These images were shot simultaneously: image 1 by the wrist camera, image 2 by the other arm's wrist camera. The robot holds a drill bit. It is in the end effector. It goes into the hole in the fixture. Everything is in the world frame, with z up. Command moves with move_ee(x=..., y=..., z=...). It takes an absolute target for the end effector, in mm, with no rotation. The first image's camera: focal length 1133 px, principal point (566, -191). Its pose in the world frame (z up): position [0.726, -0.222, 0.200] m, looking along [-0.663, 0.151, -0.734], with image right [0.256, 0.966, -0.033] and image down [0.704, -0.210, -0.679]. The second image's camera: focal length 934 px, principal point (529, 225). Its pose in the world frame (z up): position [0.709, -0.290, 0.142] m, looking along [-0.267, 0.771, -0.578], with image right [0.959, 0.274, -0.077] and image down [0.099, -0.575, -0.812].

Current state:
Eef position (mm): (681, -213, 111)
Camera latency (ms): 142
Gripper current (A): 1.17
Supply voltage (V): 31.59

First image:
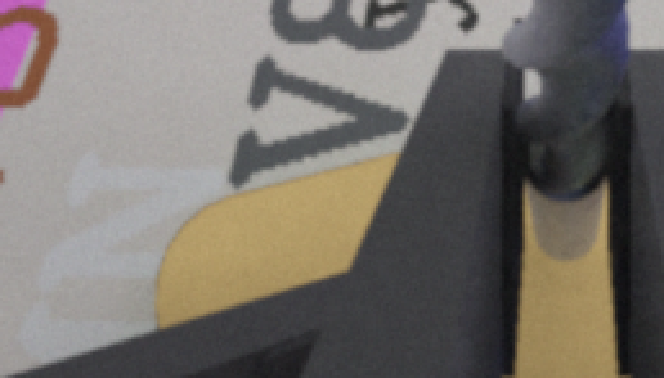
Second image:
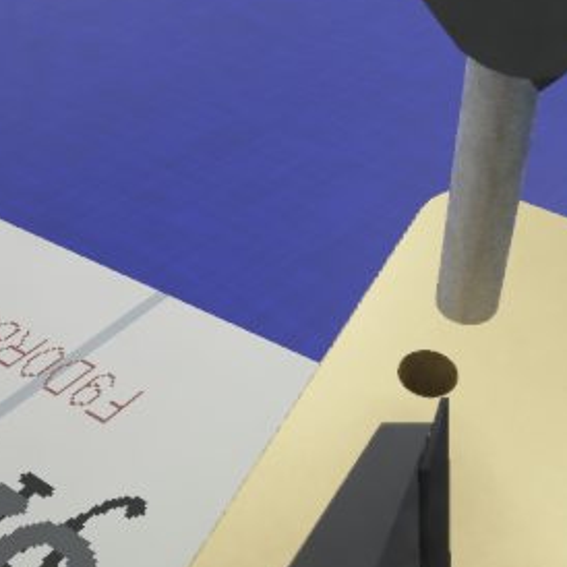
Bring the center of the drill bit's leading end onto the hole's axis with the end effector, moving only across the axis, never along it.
move_ee(x=678, y=-212, z=112)
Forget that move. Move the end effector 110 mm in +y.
move_ee(x=681, y=-103, z=111)
